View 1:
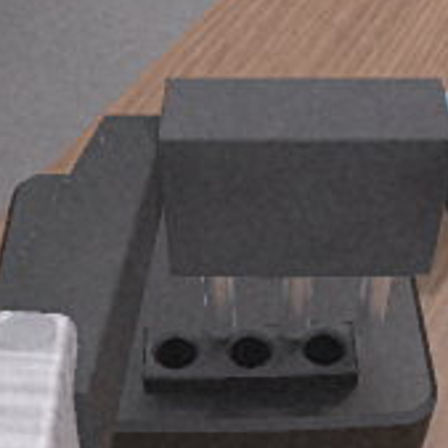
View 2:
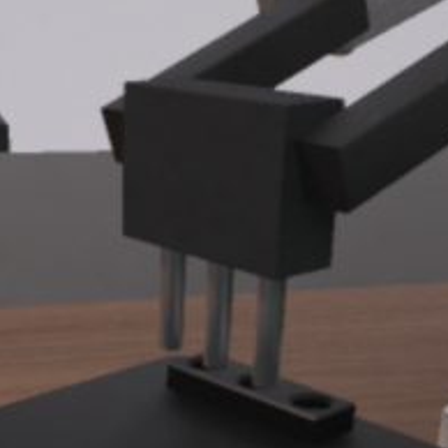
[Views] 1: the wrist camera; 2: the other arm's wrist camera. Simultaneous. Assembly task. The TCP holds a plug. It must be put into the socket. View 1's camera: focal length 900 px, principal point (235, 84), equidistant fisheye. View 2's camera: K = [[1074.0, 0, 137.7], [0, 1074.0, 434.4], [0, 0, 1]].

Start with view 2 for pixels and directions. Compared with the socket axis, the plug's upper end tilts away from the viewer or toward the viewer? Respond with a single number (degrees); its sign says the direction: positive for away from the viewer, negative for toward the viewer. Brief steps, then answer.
If it were straight, the plug would be seen about 70° from end-on
It's seen about 70° from end-on
Its upper end leans 70 - 70 = 0°
Final answer: 0
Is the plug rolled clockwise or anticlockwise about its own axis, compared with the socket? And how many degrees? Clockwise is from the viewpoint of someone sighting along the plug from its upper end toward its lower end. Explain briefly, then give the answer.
Across its lower end, its midline runs from (207, 366) to (225, 361)
Matched to the socket, that would run from (207, 367) to (224, 361)
So it's rolled about 2° clockwise
Final answer: 2 degrees clockwise
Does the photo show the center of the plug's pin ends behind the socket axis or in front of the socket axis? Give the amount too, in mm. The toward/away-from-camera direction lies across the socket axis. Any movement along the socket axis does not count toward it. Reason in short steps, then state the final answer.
View 2: lower end at (216, 364), socket at (257, 381)
View 1: lower end at (294, 327), socket at (249, 349)
Let g be the gap along the axis, d the offset away from view 2's camera, and s the offset to the right in view 2
s ≈ -7.4 mm
In view 2 it looks 2.6 mm out along the axis: 0.94 g + 0.35 d + 0.01 s = 2.6
In view 1 it looks 3.5 mm out along the axis: 0.58 g - 0.59 d - 0.56 s = 3.5
Solving: g = 1.8 mm, d = 2.8 mm
Final answer: 2.8 mm behind
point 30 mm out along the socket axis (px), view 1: (250, 223)
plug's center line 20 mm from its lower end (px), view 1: (299, 246)
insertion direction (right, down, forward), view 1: [0.01, 0.79, 0.61]
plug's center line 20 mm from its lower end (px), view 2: (221, 252)
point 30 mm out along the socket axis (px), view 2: (268, 209)
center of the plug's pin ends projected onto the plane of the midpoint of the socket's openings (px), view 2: (215, 373)
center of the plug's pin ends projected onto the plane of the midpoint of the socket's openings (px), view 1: (294, 334)
